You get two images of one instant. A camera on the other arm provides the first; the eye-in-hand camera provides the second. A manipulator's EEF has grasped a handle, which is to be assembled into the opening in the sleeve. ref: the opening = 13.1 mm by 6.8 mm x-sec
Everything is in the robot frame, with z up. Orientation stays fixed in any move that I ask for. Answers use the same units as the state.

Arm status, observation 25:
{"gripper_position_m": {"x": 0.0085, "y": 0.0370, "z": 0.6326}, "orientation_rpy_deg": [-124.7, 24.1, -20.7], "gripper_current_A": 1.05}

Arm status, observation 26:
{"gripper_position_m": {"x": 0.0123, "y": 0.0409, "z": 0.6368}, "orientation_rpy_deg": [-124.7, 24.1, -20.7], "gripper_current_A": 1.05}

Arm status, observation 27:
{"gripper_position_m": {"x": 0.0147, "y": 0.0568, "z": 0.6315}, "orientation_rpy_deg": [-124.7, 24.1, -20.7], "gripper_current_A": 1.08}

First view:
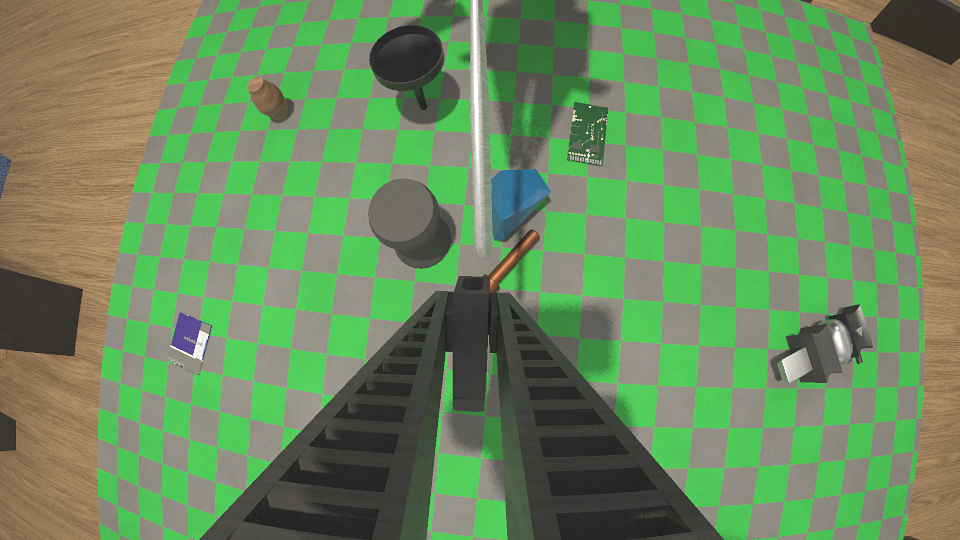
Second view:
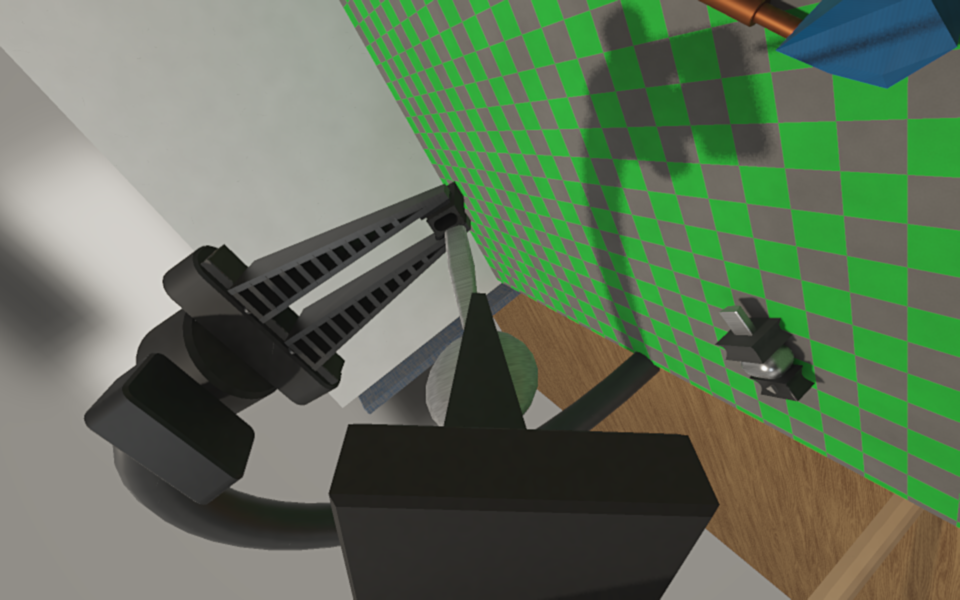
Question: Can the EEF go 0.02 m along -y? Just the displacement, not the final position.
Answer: {"x": 0.0000, "y": -0.0200, "z": 0.0000}
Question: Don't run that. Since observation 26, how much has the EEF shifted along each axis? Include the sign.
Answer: {"x": 0.0024, "y": 0.0159, "z": -0.0053}
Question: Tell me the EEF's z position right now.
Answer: 0.6315
